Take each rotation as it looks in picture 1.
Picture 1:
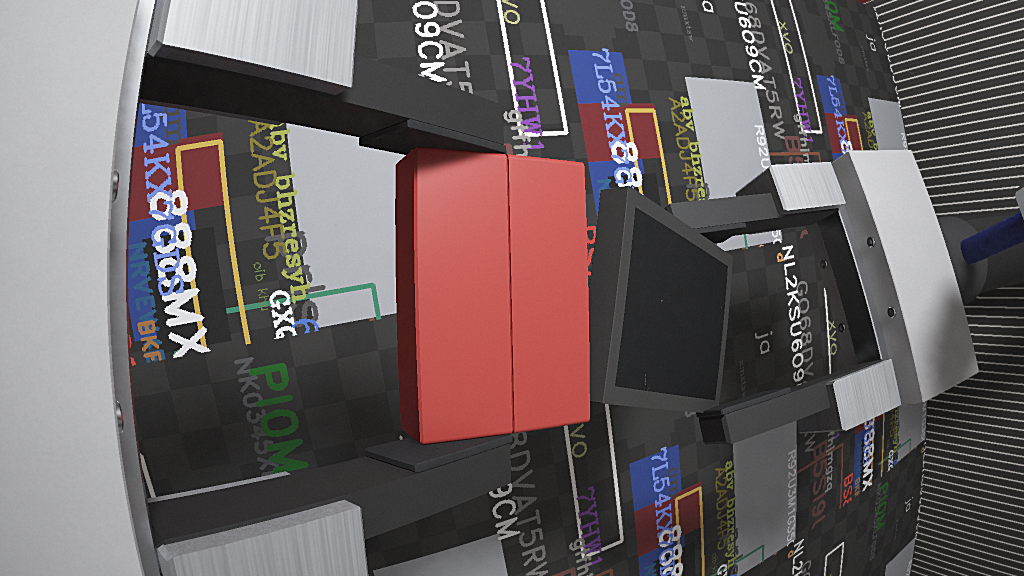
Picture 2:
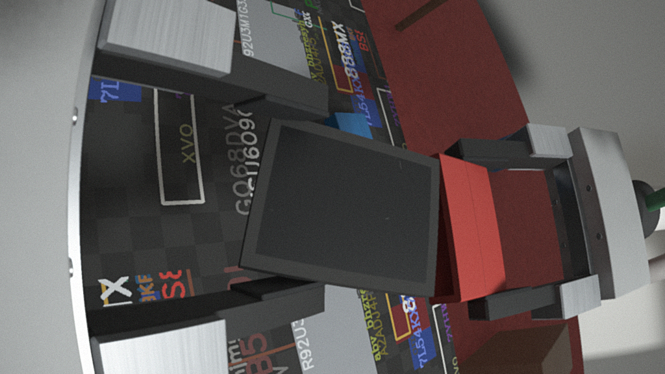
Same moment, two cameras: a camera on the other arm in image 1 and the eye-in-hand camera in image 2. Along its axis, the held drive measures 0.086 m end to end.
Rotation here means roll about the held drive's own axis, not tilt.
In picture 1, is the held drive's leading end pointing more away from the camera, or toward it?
Toward

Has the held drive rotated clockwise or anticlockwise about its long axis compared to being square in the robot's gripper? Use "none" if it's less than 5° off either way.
Clockwise

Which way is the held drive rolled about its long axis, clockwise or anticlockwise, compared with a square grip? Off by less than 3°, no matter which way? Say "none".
Clockwise
